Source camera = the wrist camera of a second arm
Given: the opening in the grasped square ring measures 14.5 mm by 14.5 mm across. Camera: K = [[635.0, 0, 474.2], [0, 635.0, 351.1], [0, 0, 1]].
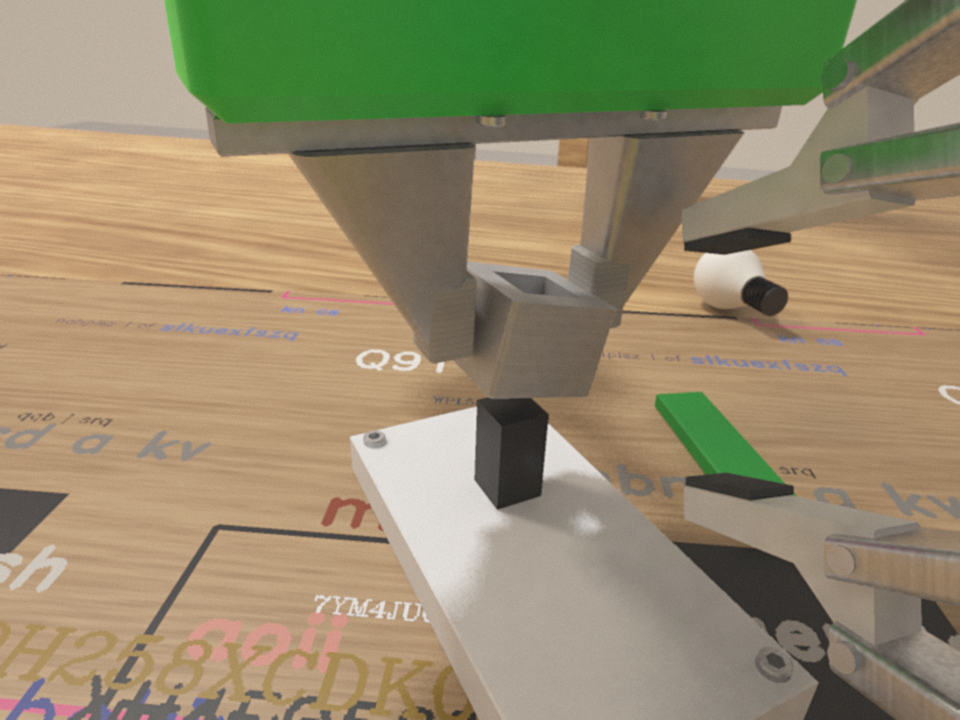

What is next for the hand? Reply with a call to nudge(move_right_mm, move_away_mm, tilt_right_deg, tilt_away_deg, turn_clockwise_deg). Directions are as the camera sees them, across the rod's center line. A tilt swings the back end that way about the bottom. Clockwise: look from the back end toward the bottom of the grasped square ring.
nudge(0.6, 0.5, -11, -7, 0)
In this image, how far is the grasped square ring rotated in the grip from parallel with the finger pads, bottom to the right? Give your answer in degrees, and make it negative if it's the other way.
-13
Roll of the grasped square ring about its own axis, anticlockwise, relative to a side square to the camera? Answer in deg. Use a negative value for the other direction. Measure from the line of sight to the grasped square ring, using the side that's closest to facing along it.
36
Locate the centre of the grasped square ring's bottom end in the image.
(512, 371)
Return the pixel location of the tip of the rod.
(512, 406)
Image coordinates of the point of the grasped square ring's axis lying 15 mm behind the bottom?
(528, 310)
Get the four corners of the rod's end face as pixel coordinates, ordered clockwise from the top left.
(476, 399), (522, 389), (549, 414), (501, 426)
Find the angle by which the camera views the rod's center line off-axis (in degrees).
58
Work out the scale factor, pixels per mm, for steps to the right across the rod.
4.2
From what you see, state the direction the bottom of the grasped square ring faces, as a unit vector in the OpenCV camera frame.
[-0.23, 0.91, 0.35]
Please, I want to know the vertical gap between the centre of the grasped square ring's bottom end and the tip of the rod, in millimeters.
9.8
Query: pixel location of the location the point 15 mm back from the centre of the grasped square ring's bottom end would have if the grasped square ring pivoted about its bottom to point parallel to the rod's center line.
(515, 310)
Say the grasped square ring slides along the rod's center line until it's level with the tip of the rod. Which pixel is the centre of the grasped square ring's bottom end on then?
(509, 407)
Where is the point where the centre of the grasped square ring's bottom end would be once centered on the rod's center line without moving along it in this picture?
(514, 370)
